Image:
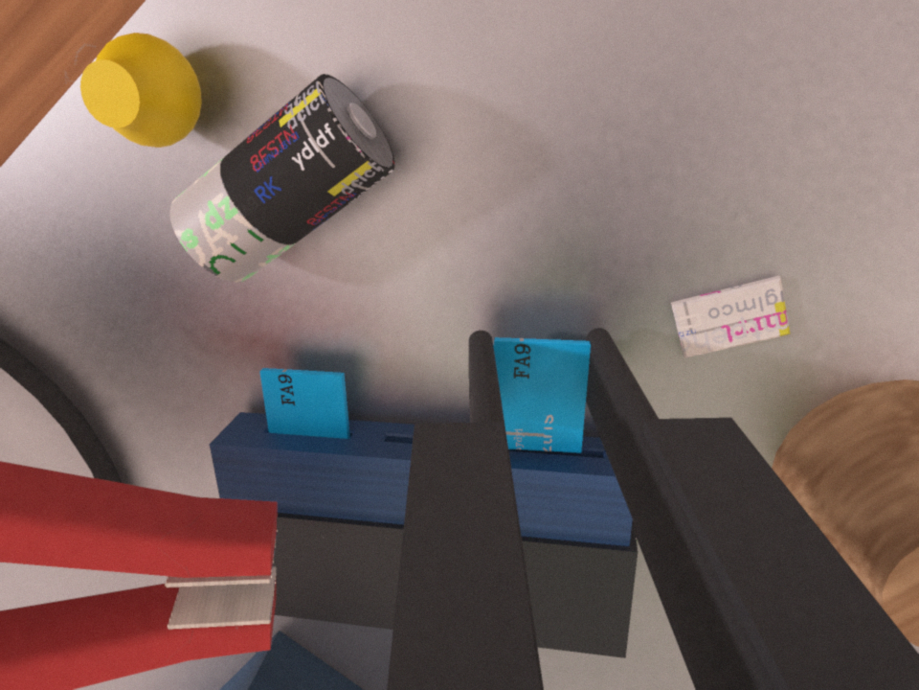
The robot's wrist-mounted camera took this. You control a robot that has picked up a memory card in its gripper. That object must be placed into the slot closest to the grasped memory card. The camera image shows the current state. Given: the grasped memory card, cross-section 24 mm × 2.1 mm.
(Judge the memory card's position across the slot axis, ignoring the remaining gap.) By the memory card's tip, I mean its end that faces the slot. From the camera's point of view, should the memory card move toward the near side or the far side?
Toward the far side.
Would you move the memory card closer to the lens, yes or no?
No
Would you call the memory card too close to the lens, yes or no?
Yes
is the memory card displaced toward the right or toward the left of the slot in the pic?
toward the left
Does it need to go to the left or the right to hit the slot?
right
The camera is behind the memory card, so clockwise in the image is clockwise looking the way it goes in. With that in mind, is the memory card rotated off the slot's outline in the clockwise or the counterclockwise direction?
It's rotated off in the counterclockwise direction.
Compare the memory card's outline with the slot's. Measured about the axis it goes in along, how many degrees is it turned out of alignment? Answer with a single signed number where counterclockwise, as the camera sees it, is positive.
+4 degrees
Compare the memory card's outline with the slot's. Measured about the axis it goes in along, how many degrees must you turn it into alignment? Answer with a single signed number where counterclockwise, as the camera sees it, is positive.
-4 degrees
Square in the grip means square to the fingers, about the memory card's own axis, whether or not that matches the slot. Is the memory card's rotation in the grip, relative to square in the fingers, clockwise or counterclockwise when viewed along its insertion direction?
Clockwise
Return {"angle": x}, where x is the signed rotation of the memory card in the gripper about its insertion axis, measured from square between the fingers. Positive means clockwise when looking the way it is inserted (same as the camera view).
{"angle": 7}
